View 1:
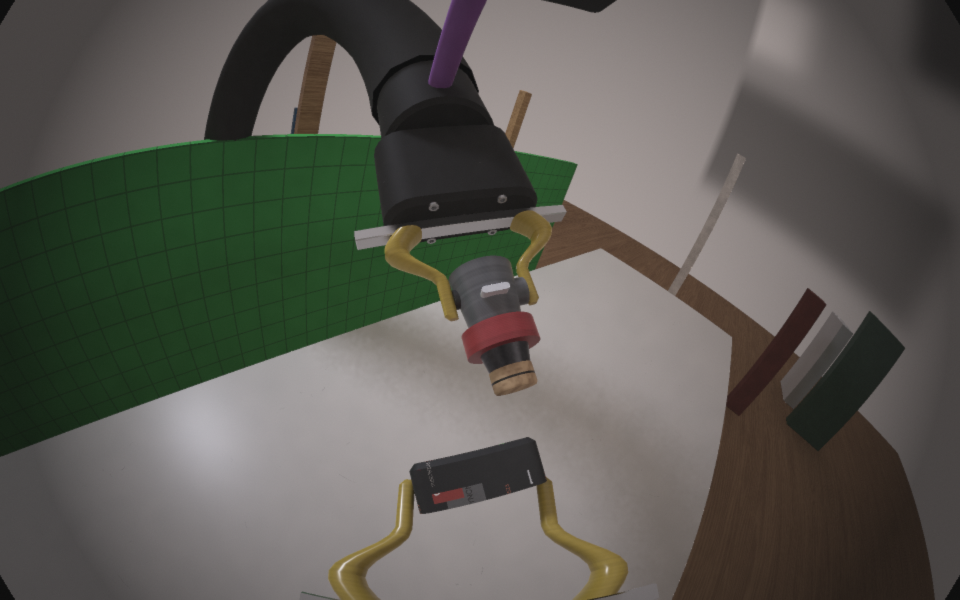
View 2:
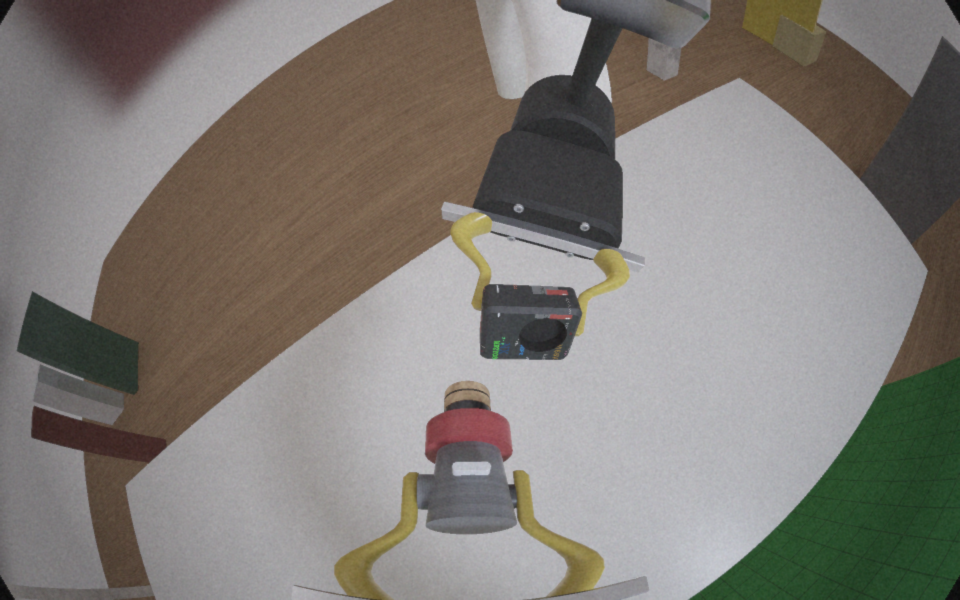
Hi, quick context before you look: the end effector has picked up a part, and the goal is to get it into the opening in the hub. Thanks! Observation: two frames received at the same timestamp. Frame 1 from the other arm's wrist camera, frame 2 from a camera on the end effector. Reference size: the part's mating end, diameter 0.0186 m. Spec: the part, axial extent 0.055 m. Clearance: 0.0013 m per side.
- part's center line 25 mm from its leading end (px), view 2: (468, 448)
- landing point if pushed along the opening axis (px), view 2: (467, 356)
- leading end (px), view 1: (516, 389)
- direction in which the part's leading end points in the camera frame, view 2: [-0.05, -0.65, 0.76]

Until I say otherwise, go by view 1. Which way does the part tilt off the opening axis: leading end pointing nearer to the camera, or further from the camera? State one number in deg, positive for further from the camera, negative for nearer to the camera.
1
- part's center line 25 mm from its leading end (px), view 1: (499, 334)

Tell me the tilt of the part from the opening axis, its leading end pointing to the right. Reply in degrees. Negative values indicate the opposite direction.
1
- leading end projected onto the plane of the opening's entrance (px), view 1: (529, 435)
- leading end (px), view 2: (467, 393)
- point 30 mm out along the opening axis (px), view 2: (554, 394)
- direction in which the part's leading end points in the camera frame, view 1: [0.27, 0.88, -0.39]
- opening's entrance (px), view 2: (543, 335)
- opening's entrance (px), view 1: (453, 455)

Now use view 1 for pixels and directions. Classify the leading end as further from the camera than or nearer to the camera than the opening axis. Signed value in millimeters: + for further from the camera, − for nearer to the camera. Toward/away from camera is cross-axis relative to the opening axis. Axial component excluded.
19

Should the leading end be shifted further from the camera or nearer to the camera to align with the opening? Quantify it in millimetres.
19 mm nearer

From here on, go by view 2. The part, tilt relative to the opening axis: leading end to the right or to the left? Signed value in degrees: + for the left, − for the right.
2

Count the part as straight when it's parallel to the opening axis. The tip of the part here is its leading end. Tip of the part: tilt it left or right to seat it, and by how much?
Right by 2°

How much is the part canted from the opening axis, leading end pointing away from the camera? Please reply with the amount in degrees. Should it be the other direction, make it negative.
0
